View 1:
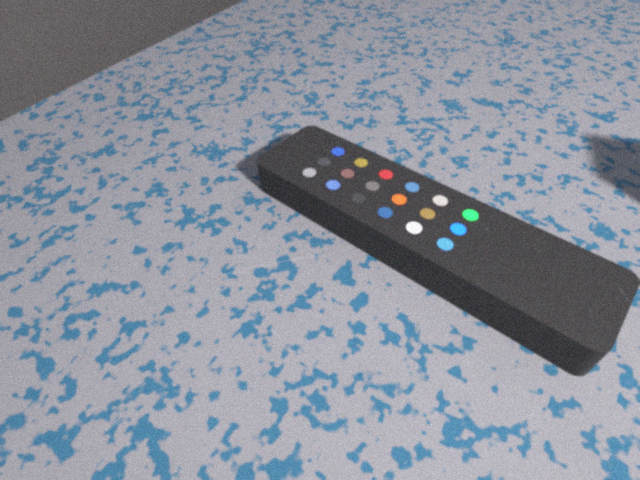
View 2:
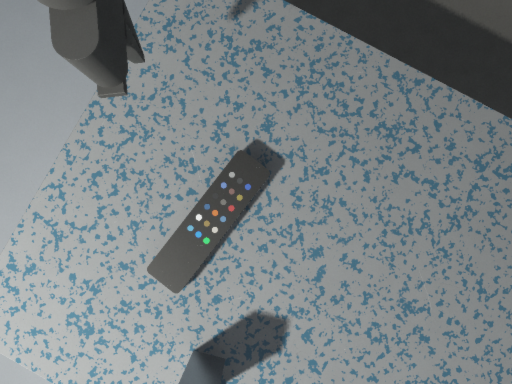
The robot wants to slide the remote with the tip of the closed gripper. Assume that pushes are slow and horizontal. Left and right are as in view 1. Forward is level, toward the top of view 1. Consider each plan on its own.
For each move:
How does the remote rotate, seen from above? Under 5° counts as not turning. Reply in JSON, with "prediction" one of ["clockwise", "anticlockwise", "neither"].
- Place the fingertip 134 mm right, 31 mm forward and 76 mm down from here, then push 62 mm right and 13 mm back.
{"prediction": "anticlockwise"}
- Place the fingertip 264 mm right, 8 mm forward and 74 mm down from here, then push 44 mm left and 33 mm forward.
{"prediction": "neither"}
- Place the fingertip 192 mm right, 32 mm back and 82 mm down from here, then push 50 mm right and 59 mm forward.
{"prediction": "anticlockwise"}
